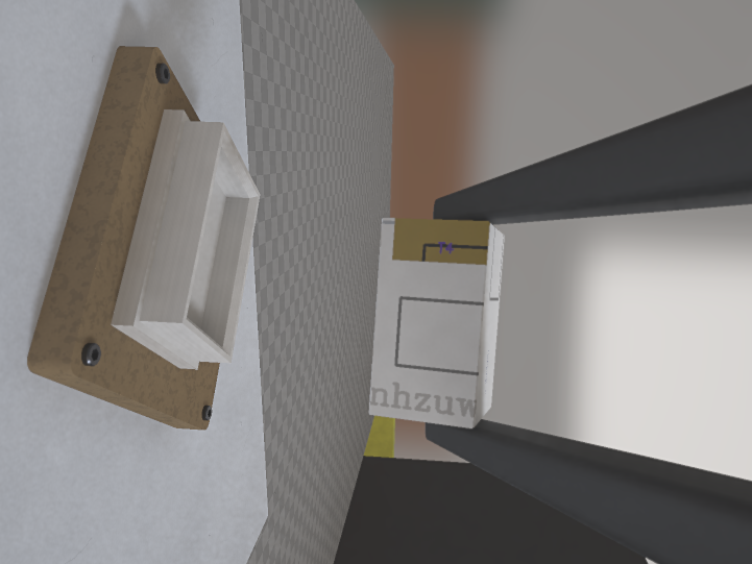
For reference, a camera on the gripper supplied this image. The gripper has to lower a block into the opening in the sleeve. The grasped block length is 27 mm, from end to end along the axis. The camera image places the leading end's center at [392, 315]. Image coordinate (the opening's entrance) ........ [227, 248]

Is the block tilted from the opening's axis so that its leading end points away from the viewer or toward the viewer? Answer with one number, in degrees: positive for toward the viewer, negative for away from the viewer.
-13
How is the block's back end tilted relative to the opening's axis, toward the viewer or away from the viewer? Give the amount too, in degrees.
13° toward
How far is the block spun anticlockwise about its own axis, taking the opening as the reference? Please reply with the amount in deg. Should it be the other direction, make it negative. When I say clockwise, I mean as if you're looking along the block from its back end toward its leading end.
22
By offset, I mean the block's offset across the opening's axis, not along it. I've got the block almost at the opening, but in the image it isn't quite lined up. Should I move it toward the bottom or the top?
top
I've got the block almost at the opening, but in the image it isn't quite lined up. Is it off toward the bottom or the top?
bottom
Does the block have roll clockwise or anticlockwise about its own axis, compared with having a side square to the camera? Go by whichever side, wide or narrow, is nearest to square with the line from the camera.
anticlockwise
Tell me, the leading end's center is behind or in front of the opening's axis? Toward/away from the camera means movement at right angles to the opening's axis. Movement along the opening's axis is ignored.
in front
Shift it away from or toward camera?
Away
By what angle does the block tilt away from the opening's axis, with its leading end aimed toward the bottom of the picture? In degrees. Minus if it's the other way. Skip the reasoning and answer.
-1
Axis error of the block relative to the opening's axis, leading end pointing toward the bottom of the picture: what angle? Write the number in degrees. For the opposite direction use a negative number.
-1
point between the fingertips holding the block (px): [438, 319]
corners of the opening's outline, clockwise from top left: [225, 141], [255, 198], [229, 348], [190, 314]
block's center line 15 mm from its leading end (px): [445, 320]
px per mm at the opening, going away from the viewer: 1.3
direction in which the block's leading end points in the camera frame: [-0.96, -0.08, 0.28]
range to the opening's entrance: 17.6 cm
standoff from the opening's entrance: 48.4 mm
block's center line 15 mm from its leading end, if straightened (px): [447, 318]
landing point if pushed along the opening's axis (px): [218, 306]
